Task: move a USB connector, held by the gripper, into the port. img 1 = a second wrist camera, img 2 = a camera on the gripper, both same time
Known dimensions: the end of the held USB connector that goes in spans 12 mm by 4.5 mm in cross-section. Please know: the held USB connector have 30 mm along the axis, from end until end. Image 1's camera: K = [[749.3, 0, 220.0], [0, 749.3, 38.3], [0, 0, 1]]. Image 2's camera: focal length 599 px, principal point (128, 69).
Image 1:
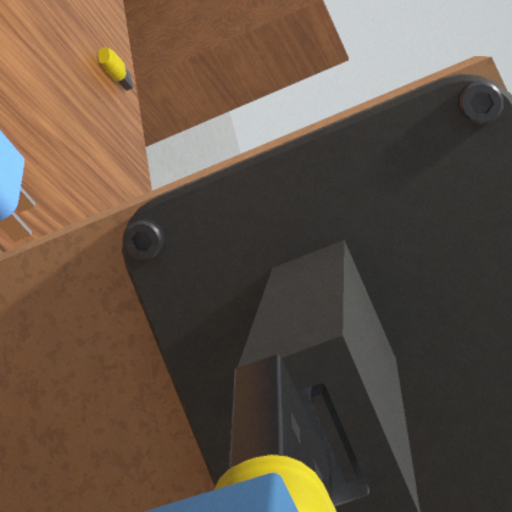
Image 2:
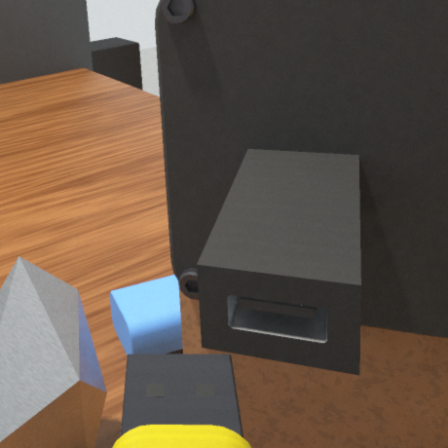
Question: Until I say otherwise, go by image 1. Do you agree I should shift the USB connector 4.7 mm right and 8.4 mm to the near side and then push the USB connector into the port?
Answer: Not yet. That move goes the wrong way. Tilt the USB connector's tail end 8 degrees left and 15 degrees to the near side, pivoting on its tip. Move the USB connector 4.7 mm right and 8.4 mm to the far side. Then push it straight in.
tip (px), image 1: (281, 411)
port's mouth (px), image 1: (325, 445)
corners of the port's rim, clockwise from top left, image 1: (281, 397), (323, 381), (371, 494), (327, 508)
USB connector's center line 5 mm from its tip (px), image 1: (282, 453)
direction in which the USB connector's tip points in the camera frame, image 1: [0.06, -0.25, 0.97]
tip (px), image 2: (179, 368)
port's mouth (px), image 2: (276, 318)
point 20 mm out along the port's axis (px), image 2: (251, 444)
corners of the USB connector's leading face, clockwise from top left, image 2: (126, 352), (231, 352), (231, 385), (128, 384)
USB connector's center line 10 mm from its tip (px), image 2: (181, 441)
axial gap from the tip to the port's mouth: 12.0 mm
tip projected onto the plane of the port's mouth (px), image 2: (202, 306)
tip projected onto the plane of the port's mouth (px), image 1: (290, 359)
